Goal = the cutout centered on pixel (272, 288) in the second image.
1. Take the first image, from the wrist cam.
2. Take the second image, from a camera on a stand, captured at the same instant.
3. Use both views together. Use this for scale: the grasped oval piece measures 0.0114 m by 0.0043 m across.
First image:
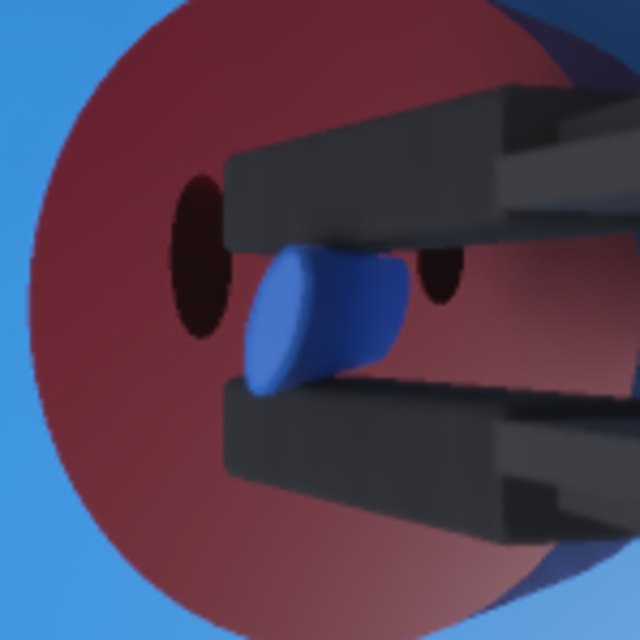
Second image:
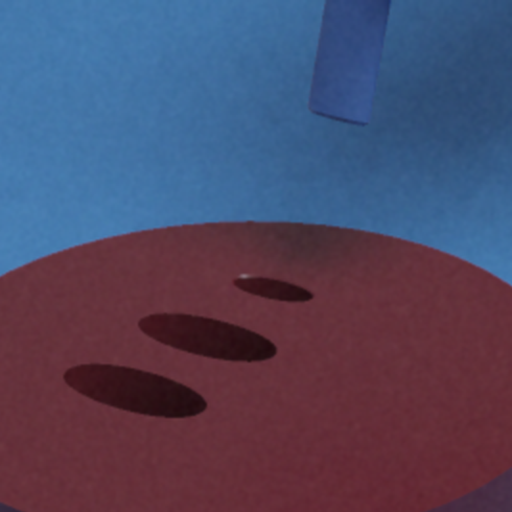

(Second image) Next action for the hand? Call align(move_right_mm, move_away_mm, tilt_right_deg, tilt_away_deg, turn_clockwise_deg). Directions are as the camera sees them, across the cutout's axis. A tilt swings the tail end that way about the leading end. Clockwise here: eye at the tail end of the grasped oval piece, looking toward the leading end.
align(-9.1, -0.8, -10, -14, -16)
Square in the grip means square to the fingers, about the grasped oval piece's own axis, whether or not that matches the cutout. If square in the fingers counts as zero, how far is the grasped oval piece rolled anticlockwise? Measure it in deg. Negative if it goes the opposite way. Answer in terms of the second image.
-16
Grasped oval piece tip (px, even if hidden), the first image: (385, 310)
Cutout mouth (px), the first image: (439, 249)
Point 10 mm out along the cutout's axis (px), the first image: (402, 246)
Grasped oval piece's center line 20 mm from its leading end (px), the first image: (349, 313)
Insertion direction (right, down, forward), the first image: [0.61, 0.00, 0.79]
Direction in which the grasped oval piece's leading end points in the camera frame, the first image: [0.35, -0.02, 0.94]
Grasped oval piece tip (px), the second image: (337, 118)
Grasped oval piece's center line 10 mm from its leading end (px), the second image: (350, 44)
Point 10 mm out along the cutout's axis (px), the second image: (271, 224)
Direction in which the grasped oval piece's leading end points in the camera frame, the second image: [-0.13, 0.94, 0.32]
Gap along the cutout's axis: 25 mm
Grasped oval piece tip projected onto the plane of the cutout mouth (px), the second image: (336, 284)
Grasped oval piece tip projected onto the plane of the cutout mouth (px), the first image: (483, 310)
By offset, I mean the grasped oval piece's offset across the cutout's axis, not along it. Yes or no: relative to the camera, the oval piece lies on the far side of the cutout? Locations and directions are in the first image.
No
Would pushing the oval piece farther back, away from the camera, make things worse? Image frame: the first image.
No
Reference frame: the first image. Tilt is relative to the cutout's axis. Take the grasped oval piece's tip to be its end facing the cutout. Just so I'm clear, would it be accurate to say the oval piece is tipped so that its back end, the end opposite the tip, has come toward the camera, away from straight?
Yes
